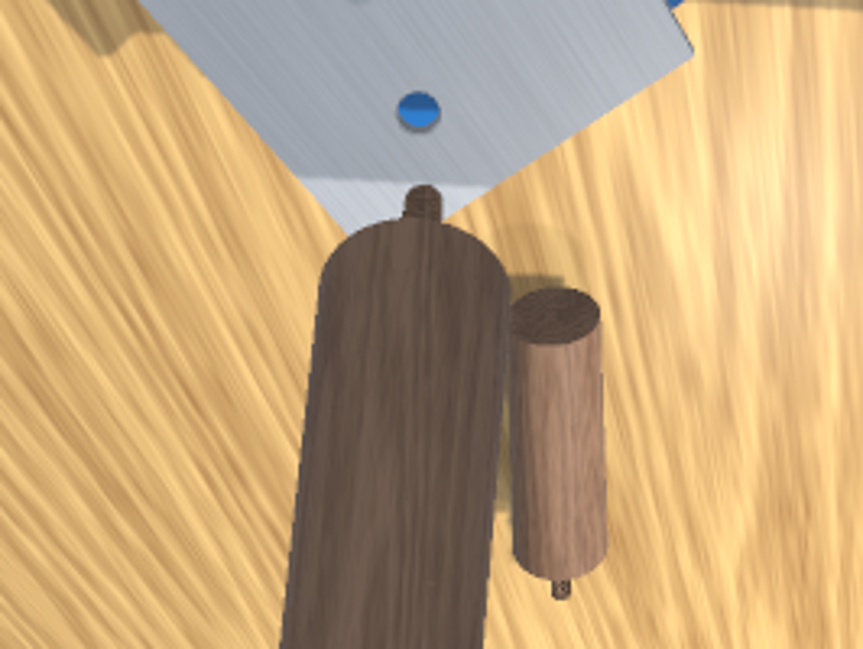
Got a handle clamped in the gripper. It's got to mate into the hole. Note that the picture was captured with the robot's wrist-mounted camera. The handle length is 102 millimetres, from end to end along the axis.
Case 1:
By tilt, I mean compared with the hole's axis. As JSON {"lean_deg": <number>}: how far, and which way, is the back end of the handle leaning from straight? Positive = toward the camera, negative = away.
{"lean_deg": -4}
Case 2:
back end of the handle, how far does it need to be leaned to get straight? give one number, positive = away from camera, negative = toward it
-4°
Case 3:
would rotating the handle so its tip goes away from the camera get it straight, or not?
yes
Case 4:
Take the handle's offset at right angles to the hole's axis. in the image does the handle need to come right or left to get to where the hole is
left
